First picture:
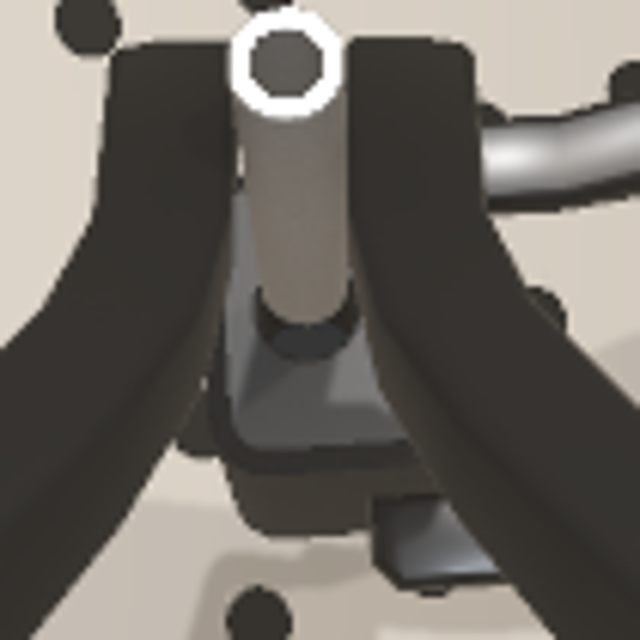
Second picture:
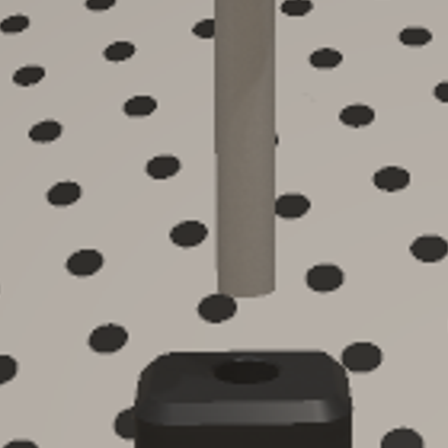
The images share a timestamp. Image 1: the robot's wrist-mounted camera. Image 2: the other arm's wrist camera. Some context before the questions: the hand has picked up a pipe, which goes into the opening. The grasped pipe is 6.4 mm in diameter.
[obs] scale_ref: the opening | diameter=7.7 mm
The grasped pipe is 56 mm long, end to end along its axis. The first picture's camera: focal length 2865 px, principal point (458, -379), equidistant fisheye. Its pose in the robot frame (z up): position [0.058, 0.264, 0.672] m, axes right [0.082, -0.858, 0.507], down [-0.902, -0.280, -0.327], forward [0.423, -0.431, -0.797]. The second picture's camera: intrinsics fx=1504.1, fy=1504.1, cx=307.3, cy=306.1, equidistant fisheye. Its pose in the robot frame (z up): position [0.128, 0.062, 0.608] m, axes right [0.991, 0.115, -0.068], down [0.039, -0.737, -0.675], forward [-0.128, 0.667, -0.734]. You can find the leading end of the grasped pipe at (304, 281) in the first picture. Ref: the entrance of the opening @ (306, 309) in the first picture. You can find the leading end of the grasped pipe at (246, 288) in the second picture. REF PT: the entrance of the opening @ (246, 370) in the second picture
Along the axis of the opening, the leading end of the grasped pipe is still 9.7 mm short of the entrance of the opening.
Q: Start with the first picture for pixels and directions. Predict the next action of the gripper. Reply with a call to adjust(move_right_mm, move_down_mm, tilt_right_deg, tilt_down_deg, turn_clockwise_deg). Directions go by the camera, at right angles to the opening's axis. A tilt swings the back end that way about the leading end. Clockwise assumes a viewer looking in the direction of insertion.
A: adjust(0.0, 0.2, 0, 1, 0)
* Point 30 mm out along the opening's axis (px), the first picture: (298, 221)
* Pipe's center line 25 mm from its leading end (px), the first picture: (297, 199)
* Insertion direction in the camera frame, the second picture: [0.00, 0.95, 0.32]
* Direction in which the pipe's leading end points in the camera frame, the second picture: [0.00, 0.95, 0.32]
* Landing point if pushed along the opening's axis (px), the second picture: (247, 370)
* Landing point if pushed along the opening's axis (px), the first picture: (306, 307)
